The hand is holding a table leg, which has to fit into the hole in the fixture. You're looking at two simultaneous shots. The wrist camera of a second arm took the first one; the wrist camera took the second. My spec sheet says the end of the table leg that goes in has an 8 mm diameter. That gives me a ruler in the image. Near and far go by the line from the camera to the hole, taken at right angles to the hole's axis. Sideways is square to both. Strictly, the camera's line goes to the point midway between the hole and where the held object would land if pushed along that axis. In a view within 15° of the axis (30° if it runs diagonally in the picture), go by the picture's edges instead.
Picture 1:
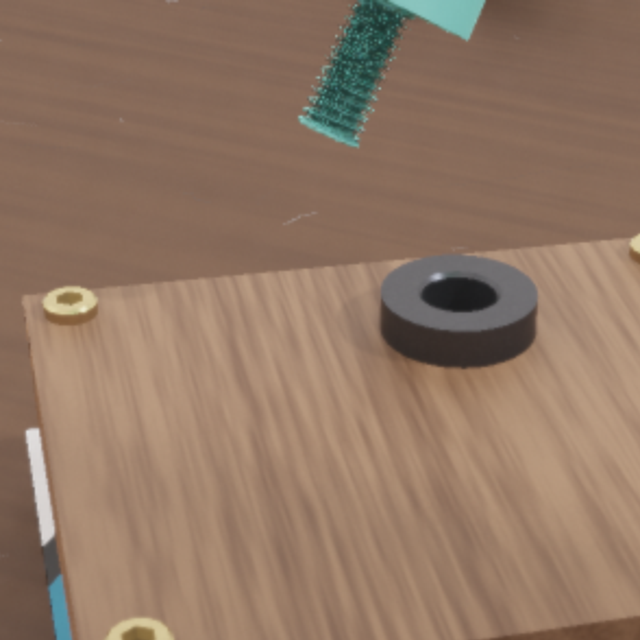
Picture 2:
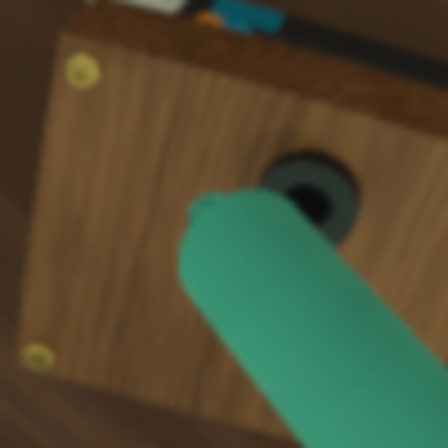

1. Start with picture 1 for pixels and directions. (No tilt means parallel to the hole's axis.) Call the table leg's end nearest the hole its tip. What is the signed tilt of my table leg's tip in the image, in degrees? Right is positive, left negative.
-23.6°

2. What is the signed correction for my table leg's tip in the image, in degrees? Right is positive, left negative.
23.6°

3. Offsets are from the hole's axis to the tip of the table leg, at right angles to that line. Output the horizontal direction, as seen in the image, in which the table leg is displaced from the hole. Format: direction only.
left

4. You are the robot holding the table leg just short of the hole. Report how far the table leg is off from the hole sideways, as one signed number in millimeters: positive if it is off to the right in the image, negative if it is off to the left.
-16 mm

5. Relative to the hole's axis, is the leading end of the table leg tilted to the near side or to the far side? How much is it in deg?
near side, 21.0°

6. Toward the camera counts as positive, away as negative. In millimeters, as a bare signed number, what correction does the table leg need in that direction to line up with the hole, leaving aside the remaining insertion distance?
2
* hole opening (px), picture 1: [459, 291]
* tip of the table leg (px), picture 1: [327, 134]
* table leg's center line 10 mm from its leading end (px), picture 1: [362, 54]
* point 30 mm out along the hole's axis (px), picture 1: [467, 58]
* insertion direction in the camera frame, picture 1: [-0.05, 0.81, 0.58]
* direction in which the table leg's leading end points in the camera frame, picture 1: [-0.42, 0.88, 0.21]
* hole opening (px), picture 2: [305, 209]
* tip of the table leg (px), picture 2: [209, 213]
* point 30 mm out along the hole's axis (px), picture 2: [278, 300]
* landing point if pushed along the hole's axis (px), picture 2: [232, 159]
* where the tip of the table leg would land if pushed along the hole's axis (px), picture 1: [329, 280]
